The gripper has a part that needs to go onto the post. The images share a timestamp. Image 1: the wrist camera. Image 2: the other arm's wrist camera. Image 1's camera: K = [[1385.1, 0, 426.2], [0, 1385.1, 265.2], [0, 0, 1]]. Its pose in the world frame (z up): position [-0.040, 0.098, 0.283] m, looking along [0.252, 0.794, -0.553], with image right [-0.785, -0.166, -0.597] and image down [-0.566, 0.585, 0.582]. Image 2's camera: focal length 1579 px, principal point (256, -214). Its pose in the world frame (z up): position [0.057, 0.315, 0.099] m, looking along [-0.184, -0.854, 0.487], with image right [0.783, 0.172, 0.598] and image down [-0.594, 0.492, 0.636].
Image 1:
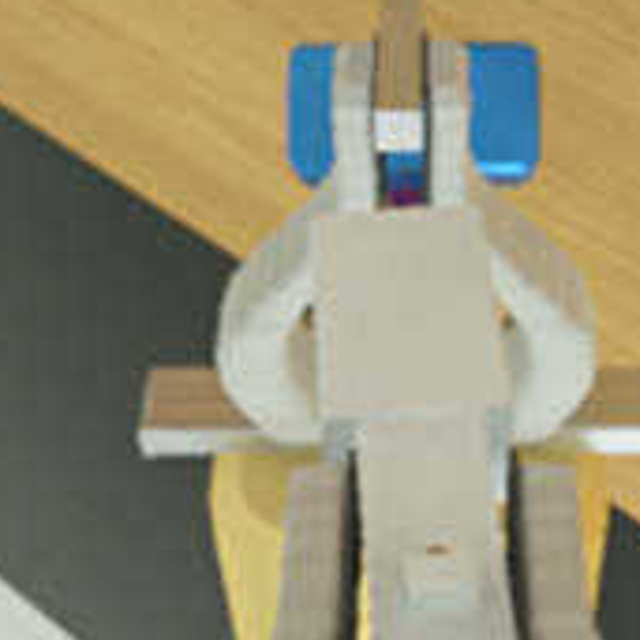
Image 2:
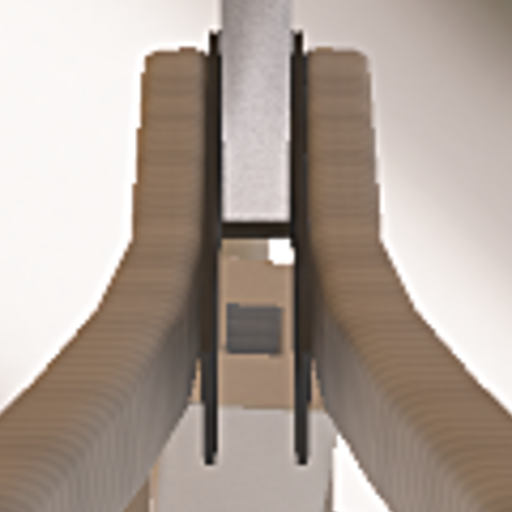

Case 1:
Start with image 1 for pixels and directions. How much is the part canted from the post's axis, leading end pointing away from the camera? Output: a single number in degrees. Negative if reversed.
-8

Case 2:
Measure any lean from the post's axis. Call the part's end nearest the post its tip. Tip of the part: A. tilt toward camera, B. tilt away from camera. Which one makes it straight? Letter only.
B

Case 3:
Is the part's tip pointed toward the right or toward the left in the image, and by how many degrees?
Toward the left, 6°

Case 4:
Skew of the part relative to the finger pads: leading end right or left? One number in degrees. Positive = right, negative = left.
-5

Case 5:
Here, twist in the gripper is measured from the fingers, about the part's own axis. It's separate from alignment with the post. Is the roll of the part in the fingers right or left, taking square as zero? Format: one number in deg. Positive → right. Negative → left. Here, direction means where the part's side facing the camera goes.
0

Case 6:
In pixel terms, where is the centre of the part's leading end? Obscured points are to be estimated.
(396, 263)

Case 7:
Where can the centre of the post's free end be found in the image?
(398, 130)

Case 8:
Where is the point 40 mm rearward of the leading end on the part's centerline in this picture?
(436, 625)

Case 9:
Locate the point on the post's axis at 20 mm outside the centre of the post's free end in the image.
(395, 242)

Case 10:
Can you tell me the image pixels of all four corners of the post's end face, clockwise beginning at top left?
(374, 111), (421, 111), (421, 148), (376, 149)

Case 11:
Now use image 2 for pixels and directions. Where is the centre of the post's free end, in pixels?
(255, 192)

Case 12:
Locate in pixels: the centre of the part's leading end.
(254, 329)

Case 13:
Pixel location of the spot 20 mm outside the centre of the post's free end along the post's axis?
(255, 312)

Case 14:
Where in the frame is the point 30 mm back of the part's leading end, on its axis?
(227, 507)

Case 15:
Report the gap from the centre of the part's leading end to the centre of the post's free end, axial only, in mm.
24 mm

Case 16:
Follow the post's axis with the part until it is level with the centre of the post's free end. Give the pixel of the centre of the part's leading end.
(254, 189)

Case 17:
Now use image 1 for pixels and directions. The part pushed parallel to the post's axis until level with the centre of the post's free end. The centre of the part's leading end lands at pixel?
(399, 128)

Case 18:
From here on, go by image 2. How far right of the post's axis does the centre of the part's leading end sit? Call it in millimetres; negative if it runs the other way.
0

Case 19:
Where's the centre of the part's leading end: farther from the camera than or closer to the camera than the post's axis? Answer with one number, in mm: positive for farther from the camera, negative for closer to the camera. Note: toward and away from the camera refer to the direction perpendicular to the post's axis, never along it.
0

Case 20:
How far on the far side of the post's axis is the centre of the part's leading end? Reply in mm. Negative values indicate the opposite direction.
0
